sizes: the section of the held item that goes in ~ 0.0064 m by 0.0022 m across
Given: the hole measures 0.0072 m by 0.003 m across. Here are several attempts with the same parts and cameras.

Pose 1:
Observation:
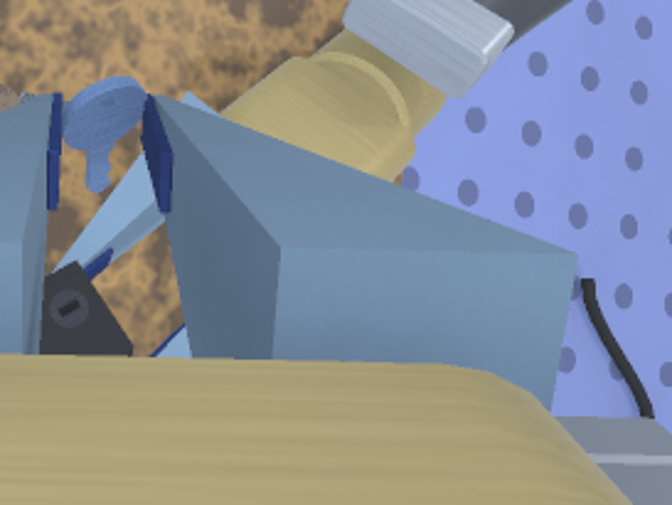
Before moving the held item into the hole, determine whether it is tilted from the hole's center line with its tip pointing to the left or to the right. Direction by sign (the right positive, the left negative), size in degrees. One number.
0
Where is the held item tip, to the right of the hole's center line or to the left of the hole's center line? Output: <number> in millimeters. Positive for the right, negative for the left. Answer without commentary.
6

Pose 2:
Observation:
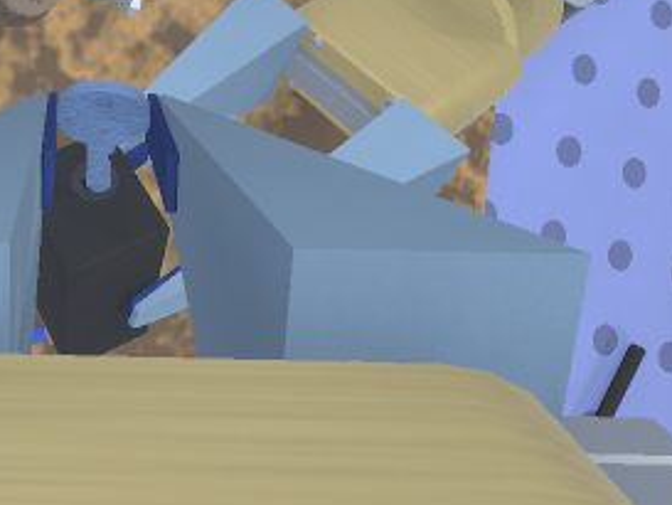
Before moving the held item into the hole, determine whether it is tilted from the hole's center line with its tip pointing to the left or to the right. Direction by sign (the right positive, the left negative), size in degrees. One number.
0
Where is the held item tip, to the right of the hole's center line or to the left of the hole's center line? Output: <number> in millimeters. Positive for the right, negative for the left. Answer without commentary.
1
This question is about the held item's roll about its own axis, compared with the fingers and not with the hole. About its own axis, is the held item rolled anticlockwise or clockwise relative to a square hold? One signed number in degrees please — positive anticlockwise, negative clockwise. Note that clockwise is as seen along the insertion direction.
-3

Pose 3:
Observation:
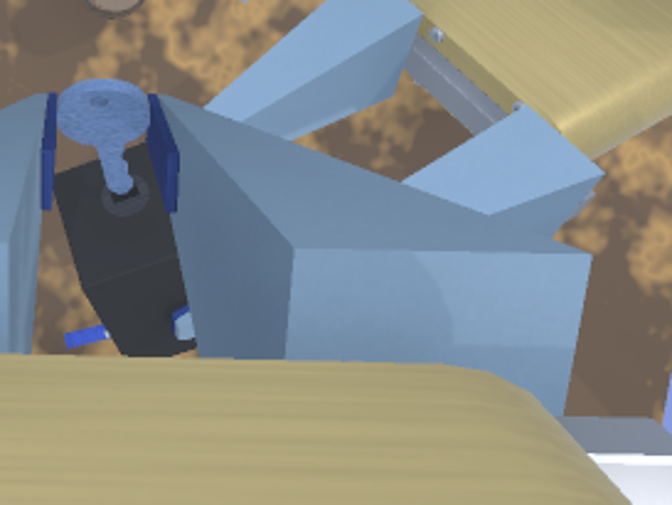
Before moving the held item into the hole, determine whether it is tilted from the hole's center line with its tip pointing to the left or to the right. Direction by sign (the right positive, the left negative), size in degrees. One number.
-4
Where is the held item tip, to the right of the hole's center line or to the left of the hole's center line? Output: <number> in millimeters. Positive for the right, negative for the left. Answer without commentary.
0
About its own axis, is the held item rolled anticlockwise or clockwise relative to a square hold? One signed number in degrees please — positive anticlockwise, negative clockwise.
-1

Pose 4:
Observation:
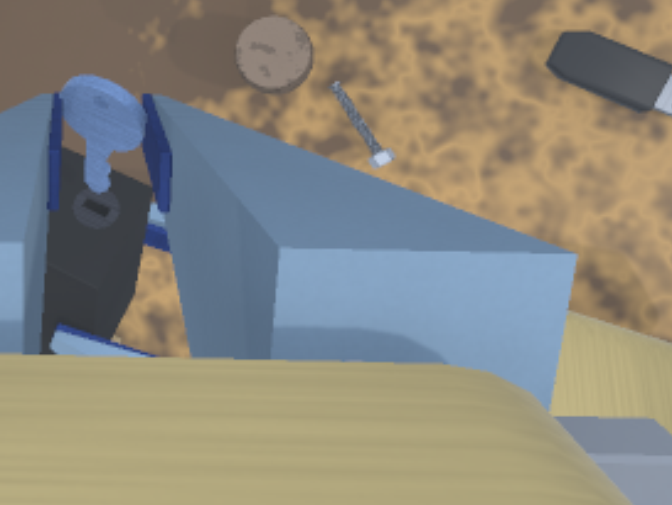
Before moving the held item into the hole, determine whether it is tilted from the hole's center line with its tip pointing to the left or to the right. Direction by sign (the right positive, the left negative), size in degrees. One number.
0
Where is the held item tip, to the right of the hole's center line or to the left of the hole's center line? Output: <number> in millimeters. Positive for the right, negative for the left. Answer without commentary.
0
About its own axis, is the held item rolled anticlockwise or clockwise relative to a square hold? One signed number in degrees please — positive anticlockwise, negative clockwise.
-27

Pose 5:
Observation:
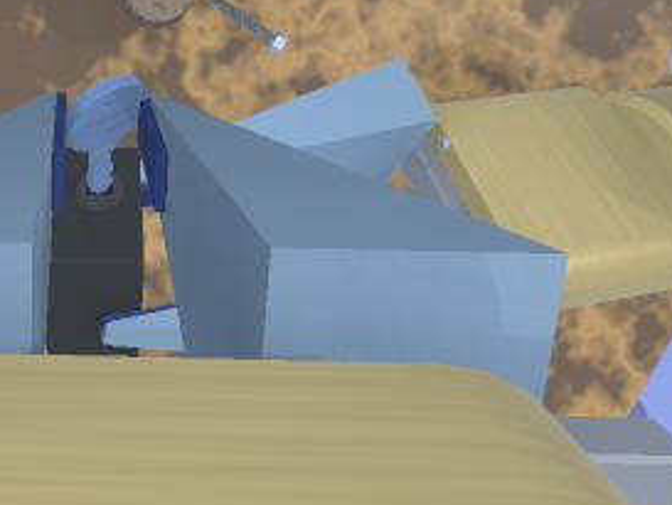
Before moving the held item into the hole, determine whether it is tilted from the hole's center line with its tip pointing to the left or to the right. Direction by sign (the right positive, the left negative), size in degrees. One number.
-3
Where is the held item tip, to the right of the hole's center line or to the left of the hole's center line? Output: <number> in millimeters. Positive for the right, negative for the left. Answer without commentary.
0
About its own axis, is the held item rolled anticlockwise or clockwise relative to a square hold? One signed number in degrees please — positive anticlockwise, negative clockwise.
31

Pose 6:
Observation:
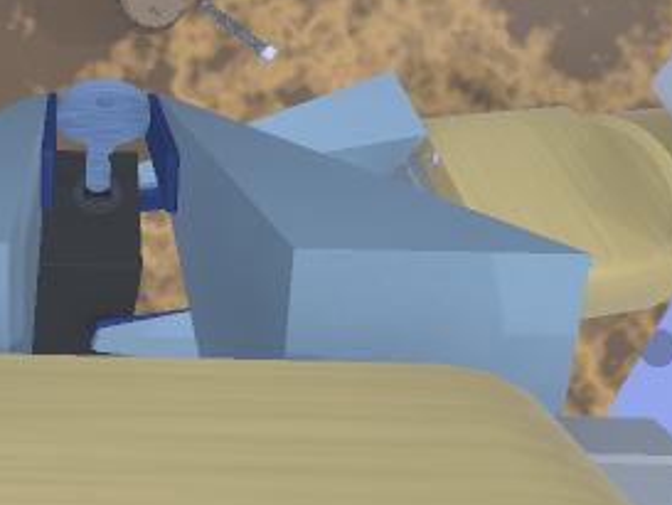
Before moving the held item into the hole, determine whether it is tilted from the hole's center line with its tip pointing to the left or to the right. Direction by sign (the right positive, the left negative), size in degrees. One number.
0
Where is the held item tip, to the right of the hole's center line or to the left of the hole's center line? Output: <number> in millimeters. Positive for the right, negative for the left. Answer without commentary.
0
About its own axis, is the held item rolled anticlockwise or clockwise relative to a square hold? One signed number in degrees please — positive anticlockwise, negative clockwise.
0

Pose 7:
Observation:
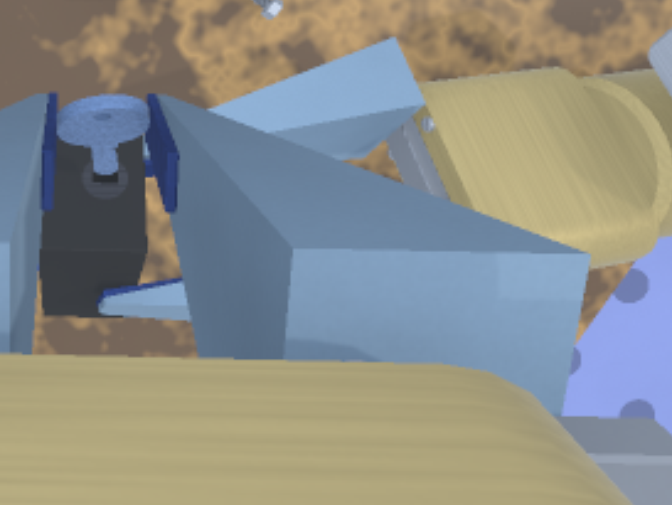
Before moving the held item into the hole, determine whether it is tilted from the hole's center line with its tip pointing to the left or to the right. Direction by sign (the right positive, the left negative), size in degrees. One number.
4
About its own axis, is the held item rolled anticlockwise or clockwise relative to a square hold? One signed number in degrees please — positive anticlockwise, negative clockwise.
6

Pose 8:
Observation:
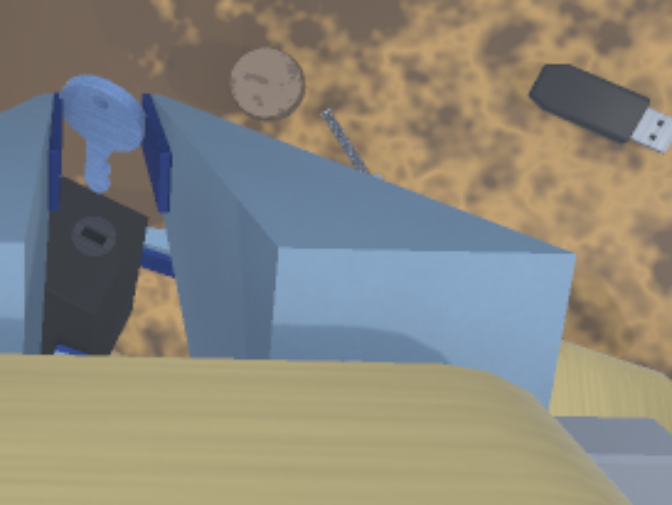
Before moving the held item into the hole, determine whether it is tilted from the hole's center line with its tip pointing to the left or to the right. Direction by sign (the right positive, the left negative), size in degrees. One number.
0
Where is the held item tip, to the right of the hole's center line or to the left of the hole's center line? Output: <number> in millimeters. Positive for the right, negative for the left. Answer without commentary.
0
